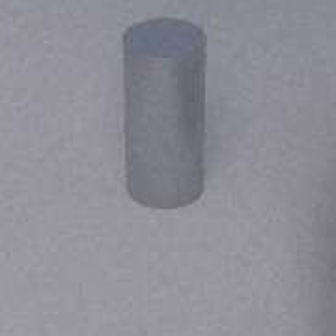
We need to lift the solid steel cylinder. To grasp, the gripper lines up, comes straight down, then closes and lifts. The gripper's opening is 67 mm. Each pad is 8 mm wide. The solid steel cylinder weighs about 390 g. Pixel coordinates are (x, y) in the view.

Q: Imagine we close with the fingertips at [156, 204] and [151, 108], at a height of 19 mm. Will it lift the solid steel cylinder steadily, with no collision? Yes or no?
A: Yes
